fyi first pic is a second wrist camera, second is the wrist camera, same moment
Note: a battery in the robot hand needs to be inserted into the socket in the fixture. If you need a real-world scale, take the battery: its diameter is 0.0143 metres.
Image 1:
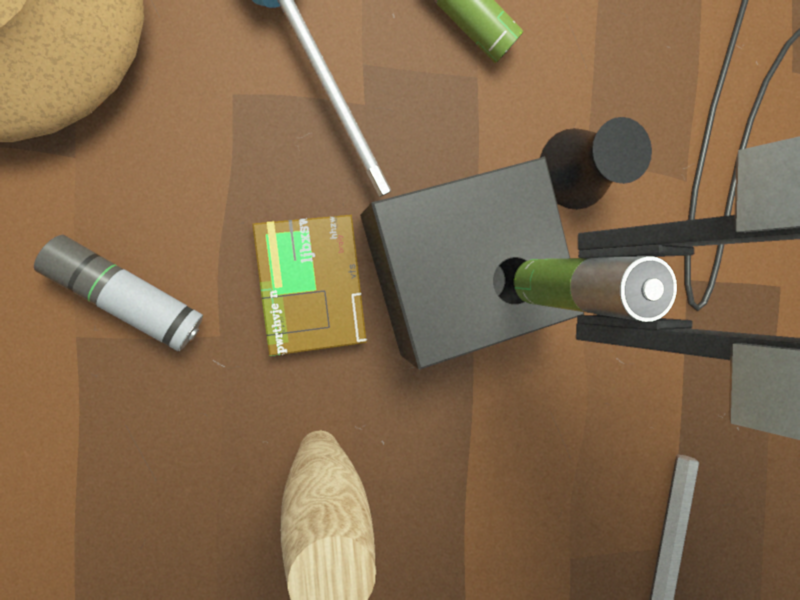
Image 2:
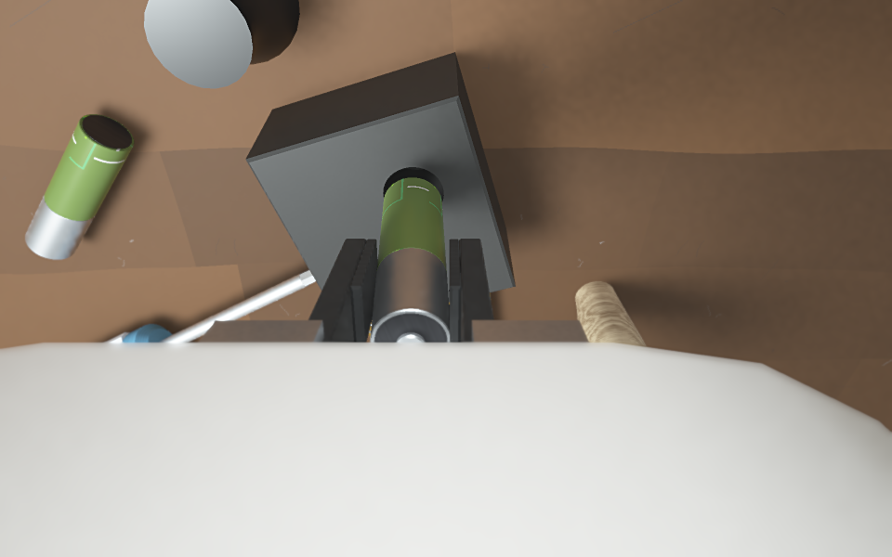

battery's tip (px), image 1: (534, 281)
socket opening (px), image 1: (515, 280)
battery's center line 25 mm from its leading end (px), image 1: (581, 284)
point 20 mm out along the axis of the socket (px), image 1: (544, 281)
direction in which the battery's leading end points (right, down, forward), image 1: [-0.24, -0.07, 0.97]
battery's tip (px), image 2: (412, 203)
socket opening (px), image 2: (413, 194)
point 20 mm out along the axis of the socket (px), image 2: (410, 238)
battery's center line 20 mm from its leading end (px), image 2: (412, 248)
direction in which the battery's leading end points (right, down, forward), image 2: [-0.04, -0.59, 0.81]
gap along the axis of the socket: 9 mm
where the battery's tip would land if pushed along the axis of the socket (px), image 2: (413, 185)
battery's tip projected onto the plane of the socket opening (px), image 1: (522, 281)
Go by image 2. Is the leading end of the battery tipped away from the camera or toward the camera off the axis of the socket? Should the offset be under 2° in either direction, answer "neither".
away
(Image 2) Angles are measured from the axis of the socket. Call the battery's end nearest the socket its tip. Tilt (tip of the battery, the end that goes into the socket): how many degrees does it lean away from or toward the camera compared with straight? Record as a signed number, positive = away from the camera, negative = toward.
2.9°
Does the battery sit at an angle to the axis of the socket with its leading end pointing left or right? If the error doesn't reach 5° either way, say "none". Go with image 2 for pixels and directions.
none
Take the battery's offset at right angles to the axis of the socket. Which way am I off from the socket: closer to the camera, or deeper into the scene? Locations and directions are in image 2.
Closer to the camera.
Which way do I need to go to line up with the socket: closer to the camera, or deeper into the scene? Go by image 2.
Deeper into the scene.
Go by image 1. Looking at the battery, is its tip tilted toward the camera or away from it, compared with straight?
toward
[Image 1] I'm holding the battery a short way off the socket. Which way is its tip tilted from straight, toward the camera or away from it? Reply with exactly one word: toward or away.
toward
